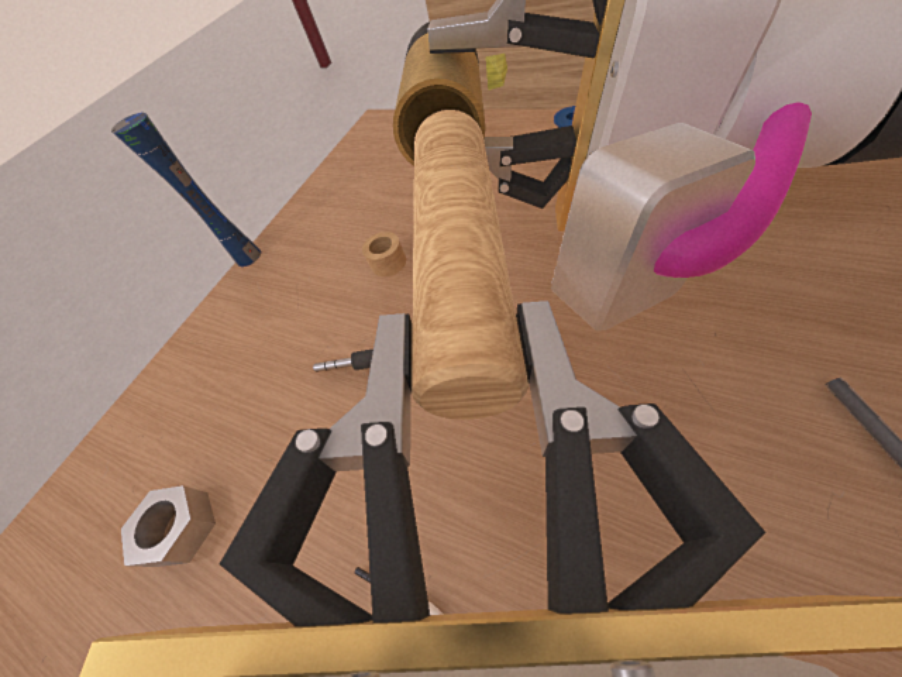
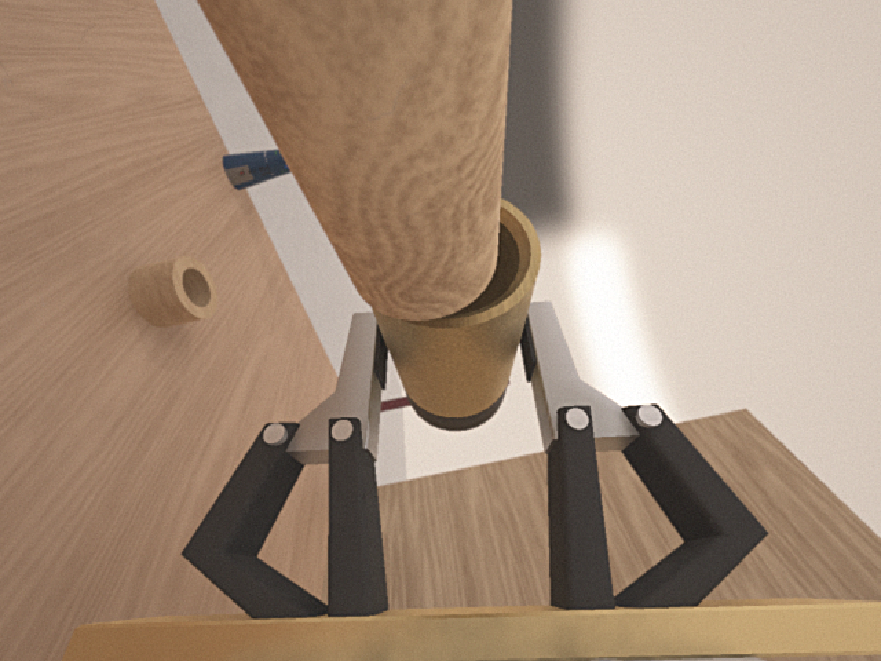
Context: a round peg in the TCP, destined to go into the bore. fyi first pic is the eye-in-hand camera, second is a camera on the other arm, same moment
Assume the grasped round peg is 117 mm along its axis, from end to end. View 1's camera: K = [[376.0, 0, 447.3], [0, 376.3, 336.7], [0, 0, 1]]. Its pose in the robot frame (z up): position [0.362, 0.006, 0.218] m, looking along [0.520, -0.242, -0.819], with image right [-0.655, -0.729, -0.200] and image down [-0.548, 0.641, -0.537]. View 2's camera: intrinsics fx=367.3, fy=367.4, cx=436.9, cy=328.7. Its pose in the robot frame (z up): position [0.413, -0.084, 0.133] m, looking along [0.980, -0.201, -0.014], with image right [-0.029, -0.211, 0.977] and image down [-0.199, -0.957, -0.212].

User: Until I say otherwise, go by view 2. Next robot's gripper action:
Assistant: Tilt the round peg's rear end 3 degrees right and 3 degrees away from the camera, pivoting on its tip. Move the round peg 5 mm right and 4 mm away from the camera. Then slide it straight in.
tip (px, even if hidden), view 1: (448, 144)
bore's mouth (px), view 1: (439, 131)
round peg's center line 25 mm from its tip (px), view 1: (451, 179)
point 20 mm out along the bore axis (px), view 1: (438, 156)
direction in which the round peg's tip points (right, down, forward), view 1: [-0.04, -0.83, 0.56]
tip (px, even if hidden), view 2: (423, 262)
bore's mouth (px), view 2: (447, 249)
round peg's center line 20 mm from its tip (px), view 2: (405, 181)
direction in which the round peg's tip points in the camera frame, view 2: [0.11, 0.45, 0.88]
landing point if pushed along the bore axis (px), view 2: (424, 265)
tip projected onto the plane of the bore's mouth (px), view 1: (448, 142)
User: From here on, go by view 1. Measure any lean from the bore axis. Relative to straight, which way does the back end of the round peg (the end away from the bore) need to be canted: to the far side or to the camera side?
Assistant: Camera side
